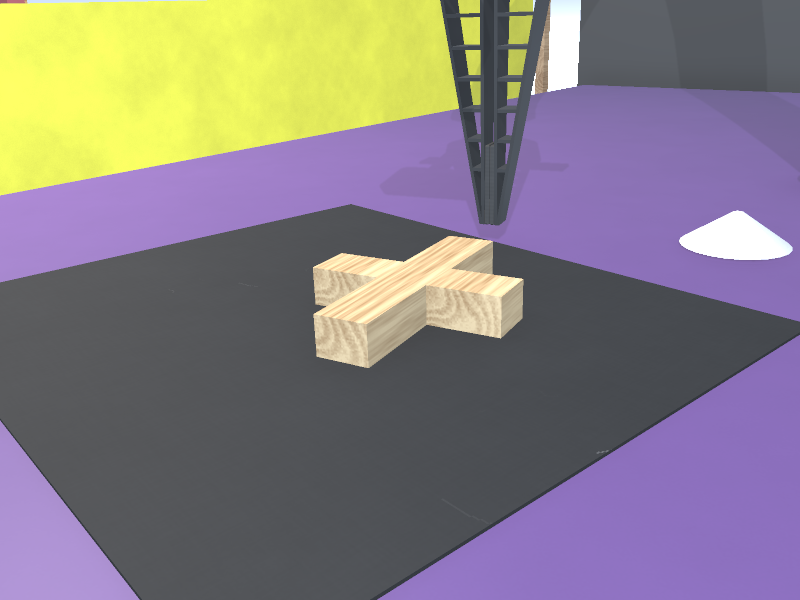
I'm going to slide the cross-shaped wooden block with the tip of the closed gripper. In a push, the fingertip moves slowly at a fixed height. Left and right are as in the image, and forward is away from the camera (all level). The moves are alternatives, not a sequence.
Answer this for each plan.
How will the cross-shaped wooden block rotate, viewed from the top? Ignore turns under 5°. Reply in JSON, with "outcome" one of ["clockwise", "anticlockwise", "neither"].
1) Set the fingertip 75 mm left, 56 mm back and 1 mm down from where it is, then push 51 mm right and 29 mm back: {"outcome": "clockwise"}
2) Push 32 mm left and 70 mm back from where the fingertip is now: {"outcome": "neither"}
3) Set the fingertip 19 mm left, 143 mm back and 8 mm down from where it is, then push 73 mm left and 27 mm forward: {"outcome": "clockwise"}
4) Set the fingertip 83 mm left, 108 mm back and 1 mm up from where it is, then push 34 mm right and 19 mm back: {"outcome": "anticlockwise"}
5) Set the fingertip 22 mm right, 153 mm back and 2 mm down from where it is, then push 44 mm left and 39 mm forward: {"outcome": "neither"}
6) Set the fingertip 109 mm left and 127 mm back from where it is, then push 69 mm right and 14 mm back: {"outcome": "anticlockwise"}
